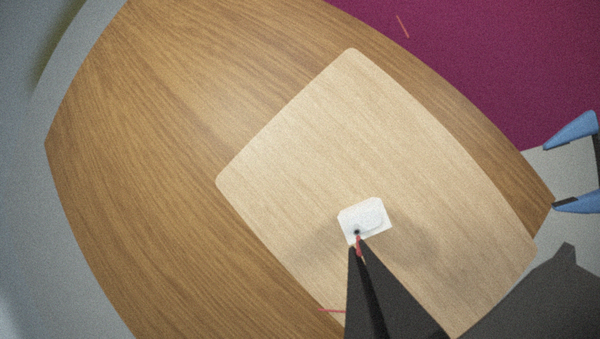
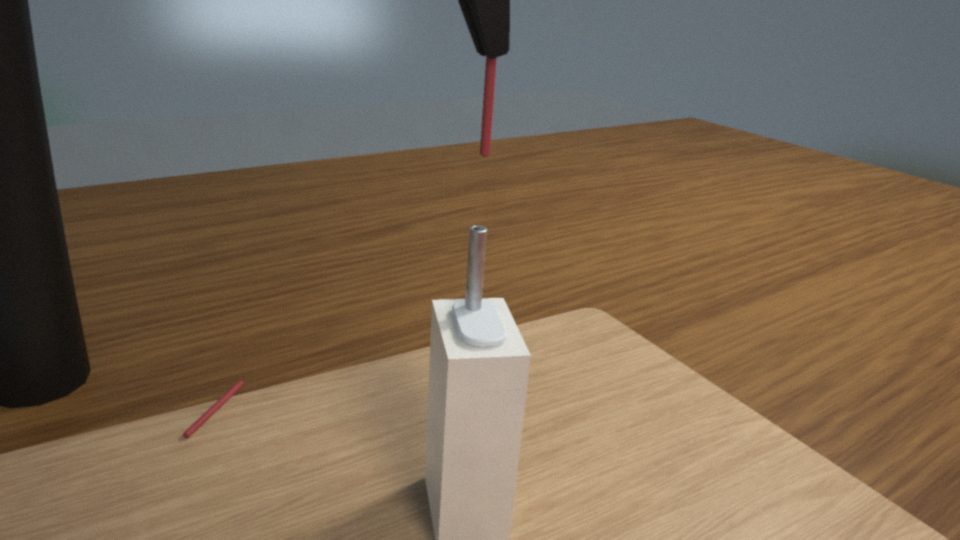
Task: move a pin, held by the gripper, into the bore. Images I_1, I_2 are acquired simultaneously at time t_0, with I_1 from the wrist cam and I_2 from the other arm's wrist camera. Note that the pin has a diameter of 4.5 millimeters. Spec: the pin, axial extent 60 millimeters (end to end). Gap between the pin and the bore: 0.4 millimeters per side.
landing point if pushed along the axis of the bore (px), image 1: (357, 231)
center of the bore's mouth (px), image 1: (357, 232)
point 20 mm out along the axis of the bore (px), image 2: (481, 187)
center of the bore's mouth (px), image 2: (478, 228)
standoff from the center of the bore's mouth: 35.3 mm
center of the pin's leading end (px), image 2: (484, 155)
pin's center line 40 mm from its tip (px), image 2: (491, 63)
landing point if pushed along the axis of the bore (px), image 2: (479, 228)
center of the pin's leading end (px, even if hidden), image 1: (358, 237)
